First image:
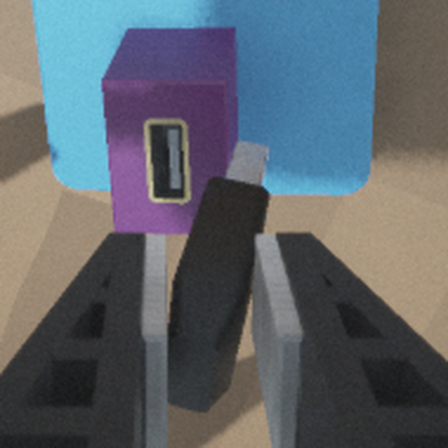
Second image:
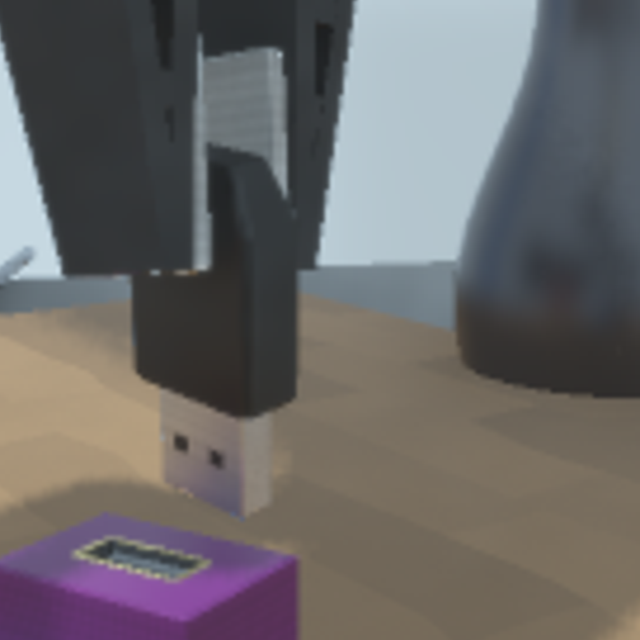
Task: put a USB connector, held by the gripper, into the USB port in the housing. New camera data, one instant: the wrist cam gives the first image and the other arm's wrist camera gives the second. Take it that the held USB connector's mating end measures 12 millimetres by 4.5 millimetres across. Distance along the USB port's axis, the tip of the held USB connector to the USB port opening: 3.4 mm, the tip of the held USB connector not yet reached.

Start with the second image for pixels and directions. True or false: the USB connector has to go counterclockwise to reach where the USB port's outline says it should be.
True.
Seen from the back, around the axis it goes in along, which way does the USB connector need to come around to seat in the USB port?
Counterclockwise
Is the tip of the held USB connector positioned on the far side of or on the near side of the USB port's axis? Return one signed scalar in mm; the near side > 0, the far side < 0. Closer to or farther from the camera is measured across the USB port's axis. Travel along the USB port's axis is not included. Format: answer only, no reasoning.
-8.8
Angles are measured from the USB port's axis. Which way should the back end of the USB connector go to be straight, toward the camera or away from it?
Away from the camera, by 10°.
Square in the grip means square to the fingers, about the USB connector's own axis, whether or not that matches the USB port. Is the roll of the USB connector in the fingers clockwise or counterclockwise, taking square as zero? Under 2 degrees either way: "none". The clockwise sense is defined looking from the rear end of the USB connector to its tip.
clockwise
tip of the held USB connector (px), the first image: (247, 177)
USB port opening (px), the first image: (167, 161)
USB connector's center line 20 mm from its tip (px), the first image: (219, 273)
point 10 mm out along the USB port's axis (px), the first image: (158, 197)
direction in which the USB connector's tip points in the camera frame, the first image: [0.25, -0.51, 0.83]
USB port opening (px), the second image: (141, 558)
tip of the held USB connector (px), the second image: (215, 493)
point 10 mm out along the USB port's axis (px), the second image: (137, 460)
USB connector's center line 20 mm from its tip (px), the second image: (213, 313)
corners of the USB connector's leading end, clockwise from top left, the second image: (161, 482), (192, 468), (271, 505), (241, 521)
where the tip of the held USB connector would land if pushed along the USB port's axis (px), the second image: (216, 524)
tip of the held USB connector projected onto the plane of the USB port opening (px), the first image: (248, 165)
